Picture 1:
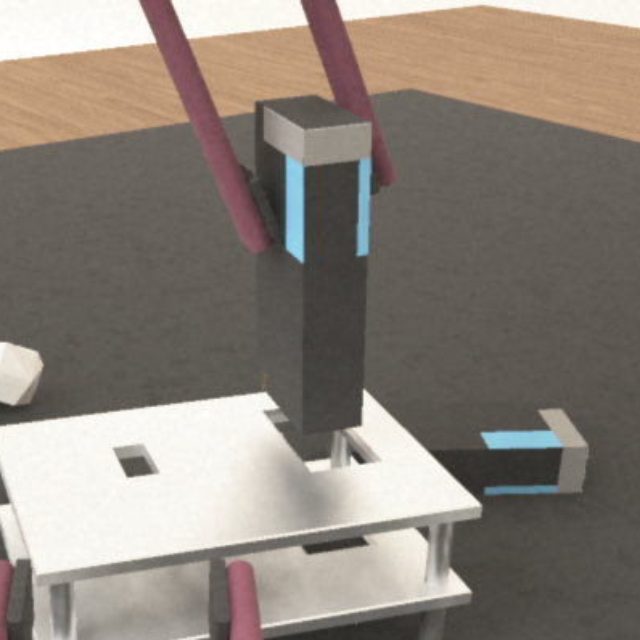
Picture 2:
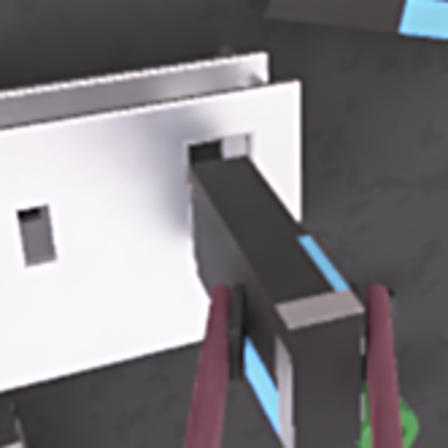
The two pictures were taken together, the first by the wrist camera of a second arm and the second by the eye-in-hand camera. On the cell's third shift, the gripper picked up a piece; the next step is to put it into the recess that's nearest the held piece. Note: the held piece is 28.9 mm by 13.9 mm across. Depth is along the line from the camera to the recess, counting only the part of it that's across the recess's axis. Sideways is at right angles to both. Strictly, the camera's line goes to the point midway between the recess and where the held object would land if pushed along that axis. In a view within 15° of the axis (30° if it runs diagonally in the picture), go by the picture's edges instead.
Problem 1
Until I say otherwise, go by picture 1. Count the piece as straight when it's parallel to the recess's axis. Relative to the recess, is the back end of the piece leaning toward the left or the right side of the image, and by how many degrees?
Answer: Toward the left side, 2 degrees

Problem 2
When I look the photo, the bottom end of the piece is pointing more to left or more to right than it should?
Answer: right

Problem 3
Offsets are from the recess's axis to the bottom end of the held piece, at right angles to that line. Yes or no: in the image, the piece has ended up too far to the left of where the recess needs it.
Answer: Yes

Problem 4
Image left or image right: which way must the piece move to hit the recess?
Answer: Image right

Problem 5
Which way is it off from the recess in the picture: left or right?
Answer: Left

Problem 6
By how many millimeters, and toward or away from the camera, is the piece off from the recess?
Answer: 1.0 mm toward the camera.

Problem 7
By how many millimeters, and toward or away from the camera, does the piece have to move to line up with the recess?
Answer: 1.0 mm away from the camera.

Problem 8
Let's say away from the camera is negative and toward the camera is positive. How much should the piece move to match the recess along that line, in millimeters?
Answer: -1.0 mm
